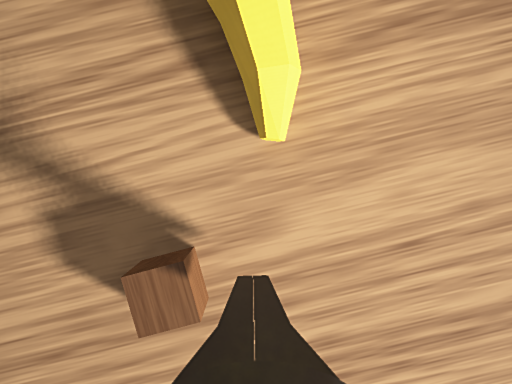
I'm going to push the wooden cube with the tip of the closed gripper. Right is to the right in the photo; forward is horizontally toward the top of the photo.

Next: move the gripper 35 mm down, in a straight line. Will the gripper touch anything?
Yes.
